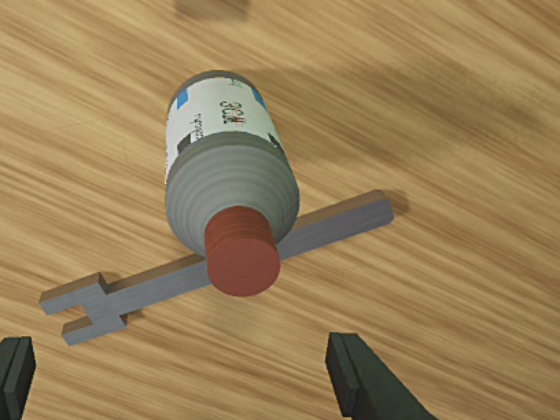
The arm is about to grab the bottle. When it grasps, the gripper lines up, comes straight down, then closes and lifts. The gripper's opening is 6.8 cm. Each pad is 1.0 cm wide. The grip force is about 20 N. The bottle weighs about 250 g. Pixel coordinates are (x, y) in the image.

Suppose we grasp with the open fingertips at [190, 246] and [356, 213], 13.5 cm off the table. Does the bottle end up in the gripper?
Yes
